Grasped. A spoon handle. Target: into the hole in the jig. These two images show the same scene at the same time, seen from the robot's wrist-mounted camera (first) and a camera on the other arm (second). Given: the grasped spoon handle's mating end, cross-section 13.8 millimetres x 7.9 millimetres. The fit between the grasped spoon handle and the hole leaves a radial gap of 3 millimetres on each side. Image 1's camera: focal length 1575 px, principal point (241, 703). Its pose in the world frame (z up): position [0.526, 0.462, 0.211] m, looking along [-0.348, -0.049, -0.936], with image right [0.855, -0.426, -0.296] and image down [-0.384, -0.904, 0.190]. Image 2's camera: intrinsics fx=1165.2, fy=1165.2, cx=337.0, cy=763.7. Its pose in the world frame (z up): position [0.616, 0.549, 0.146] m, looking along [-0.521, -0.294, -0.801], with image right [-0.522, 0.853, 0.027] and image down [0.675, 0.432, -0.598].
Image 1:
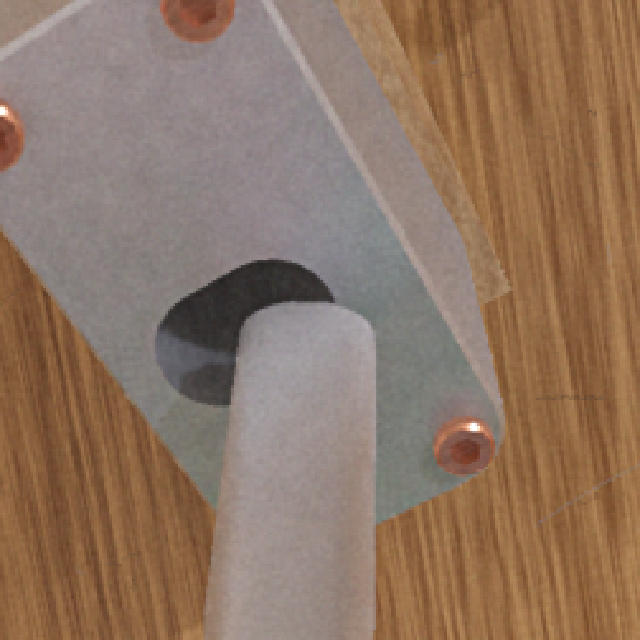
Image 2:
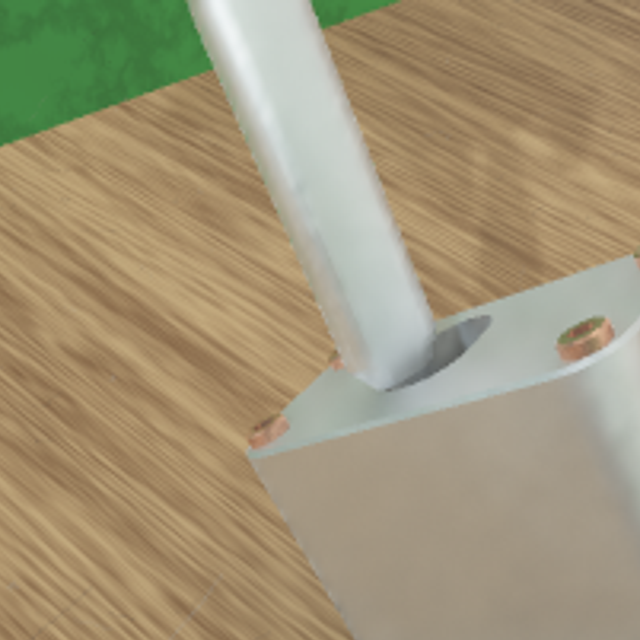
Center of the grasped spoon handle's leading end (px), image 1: (308, 322)
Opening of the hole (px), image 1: (245, 335)
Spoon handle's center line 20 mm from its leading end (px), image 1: (301, 429)
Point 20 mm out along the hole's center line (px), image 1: (247, 442)
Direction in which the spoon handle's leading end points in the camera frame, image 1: [0.06, -0.68, 0.73]
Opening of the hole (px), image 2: (436, 352)
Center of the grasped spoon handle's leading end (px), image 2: (403, 375)
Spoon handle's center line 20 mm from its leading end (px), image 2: (343, 231)
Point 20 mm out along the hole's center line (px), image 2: (371, 214)
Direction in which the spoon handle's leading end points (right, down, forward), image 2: [0.41, 0.77, 0.48]
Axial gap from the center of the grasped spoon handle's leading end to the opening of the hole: 0 mm
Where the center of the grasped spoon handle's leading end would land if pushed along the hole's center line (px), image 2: (404, 378)
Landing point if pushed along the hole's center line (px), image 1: (308, 320)
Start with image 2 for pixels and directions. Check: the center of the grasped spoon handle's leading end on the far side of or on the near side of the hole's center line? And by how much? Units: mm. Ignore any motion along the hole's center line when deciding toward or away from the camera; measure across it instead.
Near side, 4 mm
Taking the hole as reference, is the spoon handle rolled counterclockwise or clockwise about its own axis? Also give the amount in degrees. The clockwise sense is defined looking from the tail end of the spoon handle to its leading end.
Clockwise, 31.2 deg
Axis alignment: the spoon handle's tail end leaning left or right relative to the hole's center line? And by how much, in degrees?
Right, 3.7 deg
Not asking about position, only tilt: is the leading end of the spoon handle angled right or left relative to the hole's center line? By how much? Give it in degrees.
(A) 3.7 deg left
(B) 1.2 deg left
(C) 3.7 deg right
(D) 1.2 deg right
A
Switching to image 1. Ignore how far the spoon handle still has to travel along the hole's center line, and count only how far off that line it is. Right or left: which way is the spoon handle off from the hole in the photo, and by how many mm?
Right, 7 mm
